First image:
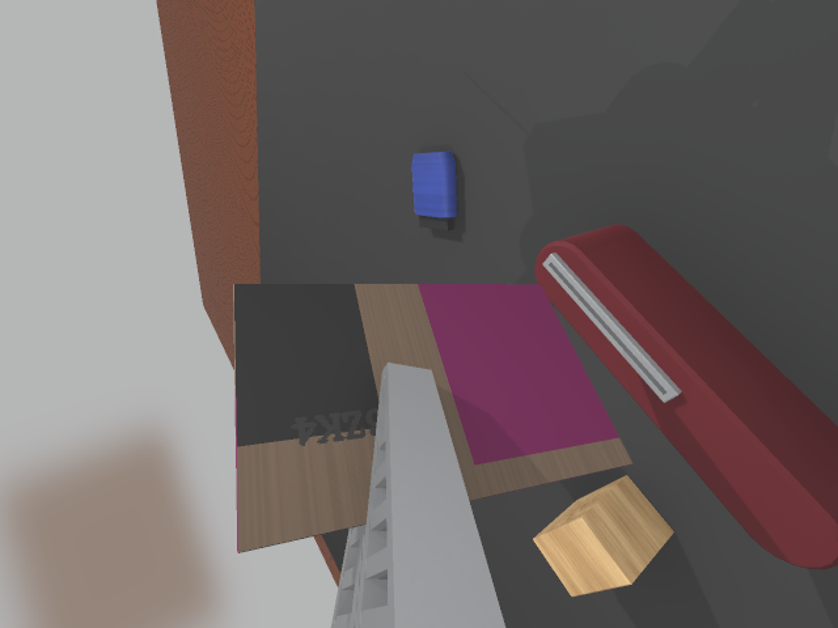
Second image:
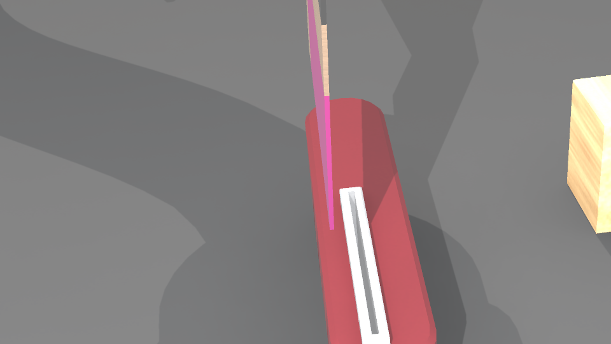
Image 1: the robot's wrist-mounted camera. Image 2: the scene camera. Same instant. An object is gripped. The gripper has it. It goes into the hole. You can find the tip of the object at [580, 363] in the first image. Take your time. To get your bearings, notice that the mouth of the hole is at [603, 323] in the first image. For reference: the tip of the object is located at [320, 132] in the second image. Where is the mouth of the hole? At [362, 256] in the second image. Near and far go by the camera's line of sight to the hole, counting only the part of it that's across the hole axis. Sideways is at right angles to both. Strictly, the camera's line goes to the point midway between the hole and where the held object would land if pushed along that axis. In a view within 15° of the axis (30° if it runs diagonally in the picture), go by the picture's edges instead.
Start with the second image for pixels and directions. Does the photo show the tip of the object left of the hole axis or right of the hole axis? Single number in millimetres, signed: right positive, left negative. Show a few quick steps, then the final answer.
Leading end at [320, 132], hole at [362, 256]
Gap along the axis ≈ 29.5 mm
Pushed straight in, it lands at [330, 238]
Its miss has a component of 30.6 px left
Scale that way ≈ 4.24 px/mm
Offset = 30.6 / 4.24 = 7.2 mm
Answer: -7.2

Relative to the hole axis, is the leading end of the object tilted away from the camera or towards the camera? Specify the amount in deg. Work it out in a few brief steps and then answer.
If it were straight, the object would be seen about 59° from end-on
It's seen about 41° from end-on
Its tail end leans 59 - 41 = 18° towards the camera, so its leading end points away from the camera
Answer: 18 degrees away

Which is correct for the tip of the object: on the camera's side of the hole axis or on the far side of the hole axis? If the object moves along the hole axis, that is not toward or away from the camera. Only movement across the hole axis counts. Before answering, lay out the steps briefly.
The second image: leading end at [320, 132], hole at [362, 256]
The first image: leading end at [580, 363], hole at [603, 323]
Let g be the gap along the axis, d the offset away from the second image's camera, and s the offset to the right in the second image
s ≈ -7.2 mm
In the second image it looks 28.0 mm out along the axis: 0.8 g + 0.61 d + 0.01 s = 28.0
In the first image it looks 6.5 mm across the axis (down is positive): 0.99 d + 0.14 s = 6.5
Solving: g = 29.3 mm, d = 7.6 mm
Answer: far side

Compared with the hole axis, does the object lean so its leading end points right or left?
left
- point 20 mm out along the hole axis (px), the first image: [567, 342]
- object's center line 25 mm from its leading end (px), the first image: [502, 370]
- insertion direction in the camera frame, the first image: [0.79, -0.27, 0.55]
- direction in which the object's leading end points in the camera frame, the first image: [0.92, -0.02, 0.38]
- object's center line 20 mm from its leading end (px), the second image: [317, 70]
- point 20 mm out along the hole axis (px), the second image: [357, 184]
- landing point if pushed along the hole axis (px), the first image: [635, 331]
